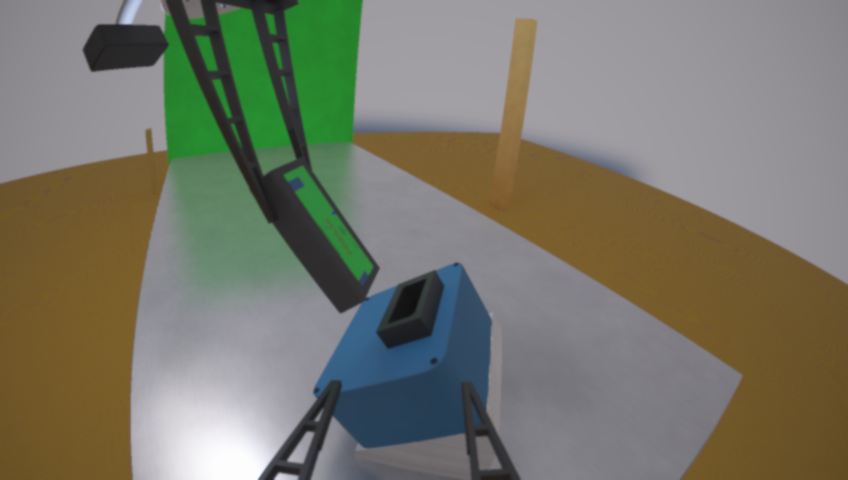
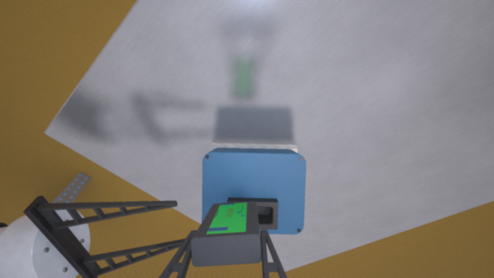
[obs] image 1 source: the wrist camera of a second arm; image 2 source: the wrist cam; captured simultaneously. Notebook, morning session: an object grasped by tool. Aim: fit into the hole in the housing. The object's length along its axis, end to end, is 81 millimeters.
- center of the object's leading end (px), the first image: (361, 289)
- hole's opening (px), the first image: (407, 298)
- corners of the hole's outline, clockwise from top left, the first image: (402, 285), (426, 276), (413, 314), (386, 323)
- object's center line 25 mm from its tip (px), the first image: (335, 254)
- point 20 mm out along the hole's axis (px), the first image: (391, 272)
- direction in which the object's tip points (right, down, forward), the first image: [0.53, 0.80, 0.26]
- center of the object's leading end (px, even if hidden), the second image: (234, 211)
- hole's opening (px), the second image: (252, 215)
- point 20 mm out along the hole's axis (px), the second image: (252, 223)
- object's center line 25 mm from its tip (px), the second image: (232, 220)
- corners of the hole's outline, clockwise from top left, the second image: (232, 206), (273, 207), (272, 224), (231, 223)
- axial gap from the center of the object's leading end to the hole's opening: 23.8 mm
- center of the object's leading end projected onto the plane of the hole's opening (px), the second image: (236, 203)
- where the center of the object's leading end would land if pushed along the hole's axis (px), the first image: (382, 321)
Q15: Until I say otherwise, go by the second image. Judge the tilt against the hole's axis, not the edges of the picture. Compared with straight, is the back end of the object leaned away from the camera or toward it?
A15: Toward the camera
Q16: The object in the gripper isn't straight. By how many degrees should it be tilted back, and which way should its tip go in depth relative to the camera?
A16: 4°, tip toward the camera
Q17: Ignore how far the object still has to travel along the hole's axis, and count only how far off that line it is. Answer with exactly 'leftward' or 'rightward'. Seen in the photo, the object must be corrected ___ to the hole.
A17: rightward
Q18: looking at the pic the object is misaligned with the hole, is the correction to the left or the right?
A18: to the right
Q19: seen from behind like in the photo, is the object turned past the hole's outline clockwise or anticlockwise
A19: anticlockwise
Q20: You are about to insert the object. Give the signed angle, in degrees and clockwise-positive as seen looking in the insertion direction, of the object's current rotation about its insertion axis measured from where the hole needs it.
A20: -5°
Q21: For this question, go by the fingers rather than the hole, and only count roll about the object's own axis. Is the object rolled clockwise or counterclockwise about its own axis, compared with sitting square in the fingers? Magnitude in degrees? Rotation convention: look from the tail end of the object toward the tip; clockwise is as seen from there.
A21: 3 degrees counterclockwise
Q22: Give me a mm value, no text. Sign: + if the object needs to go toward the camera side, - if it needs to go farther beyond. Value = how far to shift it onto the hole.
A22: -12.0
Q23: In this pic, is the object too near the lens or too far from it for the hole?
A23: Too near
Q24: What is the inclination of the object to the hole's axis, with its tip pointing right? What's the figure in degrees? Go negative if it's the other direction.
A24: 0
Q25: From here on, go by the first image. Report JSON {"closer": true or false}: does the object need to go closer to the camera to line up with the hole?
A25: {"closer": false}
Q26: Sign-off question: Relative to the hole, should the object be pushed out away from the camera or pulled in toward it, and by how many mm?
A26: Out away from the camera, 8.2 mm
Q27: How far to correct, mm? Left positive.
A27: -20.0 mm
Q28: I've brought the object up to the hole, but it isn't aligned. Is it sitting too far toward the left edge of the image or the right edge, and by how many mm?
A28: The left edge, 20.0 mm
